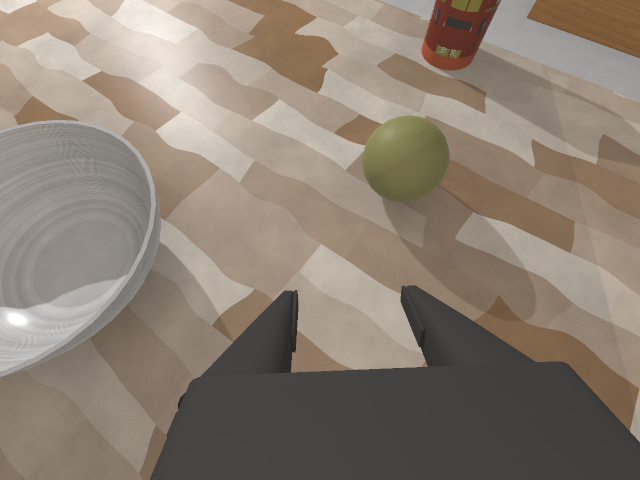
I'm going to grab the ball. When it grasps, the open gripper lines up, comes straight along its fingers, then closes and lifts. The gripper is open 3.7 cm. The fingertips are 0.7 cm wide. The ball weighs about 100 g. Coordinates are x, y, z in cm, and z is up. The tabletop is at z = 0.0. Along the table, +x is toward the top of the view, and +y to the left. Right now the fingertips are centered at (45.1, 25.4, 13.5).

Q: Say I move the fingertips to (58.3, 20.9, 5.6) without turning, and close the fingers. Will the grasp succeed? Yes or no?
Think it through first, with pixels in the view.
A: Open fingertips: (369, 149) and (418, 147)
Their height above the table: 5.6 cm
Way in: a finger hits the ball at (424, 155).
Answer: No

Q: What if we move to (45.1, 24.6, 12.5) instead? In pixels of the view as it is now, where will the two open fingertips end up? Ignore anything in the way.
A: (320, 303) and (415, 299)

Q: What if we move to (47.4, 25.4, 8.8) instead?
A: (306, 274) and (376, 271)

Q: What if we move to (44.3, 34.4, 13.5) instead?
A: (41, 318) and (146, 314)

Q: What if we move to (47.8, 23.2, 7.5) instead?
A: (344, 274) and (409, 271)

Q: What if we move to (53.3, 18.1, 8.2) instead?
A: (424, 185) and (484, 183)

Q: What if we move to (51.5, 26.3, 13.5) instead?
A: (280, 153) and (363, 150)

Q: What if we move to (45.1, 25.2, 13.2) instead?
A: (302, 298) and (402, 294)

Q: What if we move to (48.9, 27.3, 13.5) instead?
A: (253, 204) and (343, 201)
